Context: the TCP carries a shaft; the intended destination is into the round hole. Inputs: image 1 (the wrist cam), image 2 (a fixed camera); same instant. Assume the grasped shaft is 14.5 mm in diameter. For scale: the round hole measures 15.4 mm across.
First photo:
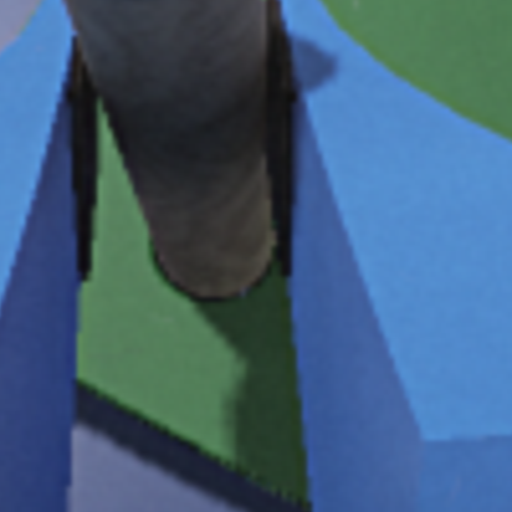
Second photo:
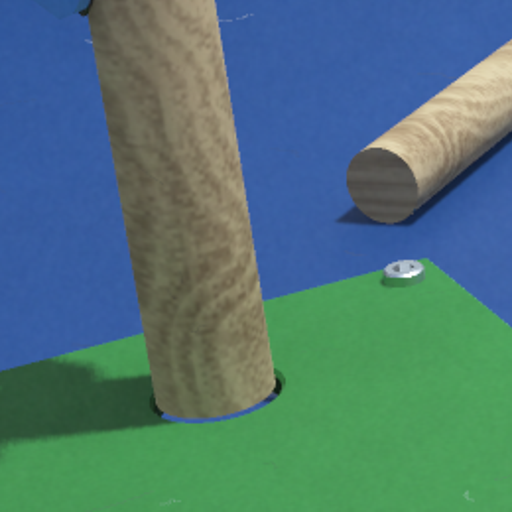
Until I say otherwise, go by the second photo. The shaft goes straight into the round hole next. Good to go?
Yes. It's lined up and straight, so guide it straight in.
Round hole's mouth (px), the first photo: (213,241)
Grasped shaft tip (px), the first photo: (214,241)
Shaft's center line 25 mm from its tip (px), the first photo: (204,188)
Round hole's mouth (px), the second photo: (217,391)
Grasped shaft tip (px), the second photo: (215,390)
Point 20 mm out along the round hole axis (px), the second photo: (191,236)
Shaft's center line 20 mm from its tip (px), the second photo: (189,235)
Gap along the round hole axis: 0.2 mm
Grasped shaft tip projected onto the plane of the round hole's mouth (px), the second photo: (215,392)
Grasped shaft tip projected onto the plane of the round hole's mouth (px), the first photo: (214,241)
